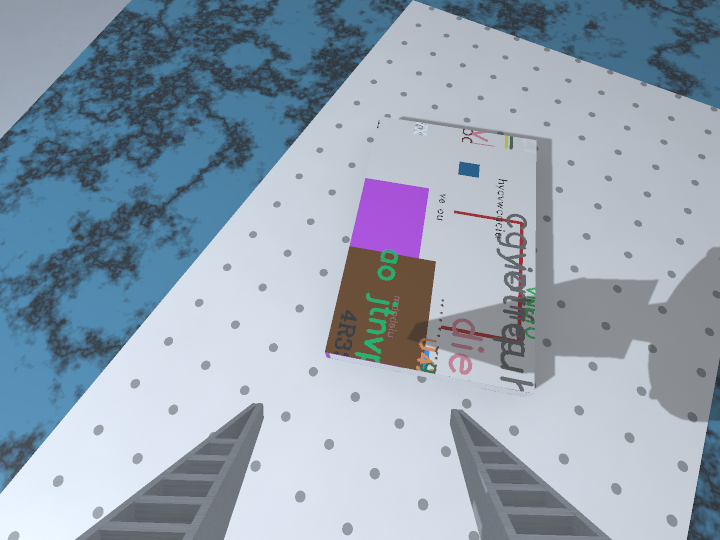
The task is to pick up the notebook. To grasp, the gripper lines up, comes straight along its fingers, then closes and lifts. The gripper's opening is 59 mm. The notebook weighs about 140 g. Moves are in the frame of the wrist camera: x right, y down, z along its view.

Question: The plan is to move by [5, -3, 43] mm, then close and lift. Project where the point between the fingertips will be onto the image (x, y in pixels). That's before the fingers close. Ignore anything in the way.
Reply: [368, 369]

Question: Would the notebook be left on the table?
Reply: Yes.
